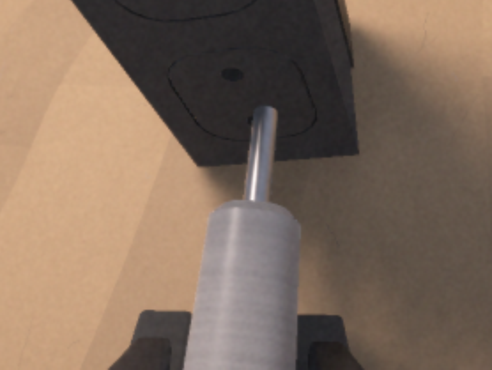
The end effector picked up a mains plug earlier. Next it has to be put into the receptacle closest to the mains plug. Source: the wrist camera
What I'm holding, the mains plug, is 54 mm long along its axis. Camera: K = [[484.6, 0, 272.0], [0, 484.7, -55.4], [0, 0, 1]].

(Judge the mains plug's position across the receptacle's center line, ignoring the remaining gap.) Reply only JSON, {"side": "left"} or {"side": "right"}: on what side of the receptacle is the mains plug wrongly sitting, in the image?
{"side": "right"}
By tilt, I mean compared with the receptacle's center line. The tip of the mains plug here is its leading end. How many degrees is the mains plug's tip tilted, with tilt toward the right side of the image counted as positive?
2.2°
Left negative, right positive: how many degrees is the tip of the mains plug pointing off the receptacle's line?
2.2°
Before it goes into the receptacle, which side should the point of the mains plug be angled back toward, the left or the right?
It should be angled back toward the left.
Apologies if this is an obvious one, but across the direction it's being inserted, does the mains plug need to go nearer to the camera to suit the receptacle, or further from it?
further
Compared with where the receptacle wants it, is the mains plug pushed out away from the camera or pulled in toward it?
Pulled in
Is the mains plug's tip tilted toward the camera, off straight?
Yes.
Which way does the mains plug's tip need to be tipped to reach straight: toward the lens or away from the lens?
Away from the lens, by 2.7°.
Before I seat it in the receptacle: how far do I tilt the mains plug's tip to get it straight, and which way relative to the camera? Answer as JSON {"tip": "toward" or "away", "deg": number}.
{"tip": "away", "deg": 2.7}
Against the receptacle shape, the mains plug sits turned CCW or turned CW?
CW
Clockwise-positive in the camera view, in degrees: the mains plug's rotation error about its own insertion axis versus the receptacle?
17.5°
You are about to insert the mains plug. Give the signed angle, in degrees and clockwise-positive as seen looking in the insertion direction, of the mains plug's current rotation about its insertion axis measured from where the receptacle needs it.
+17.5°
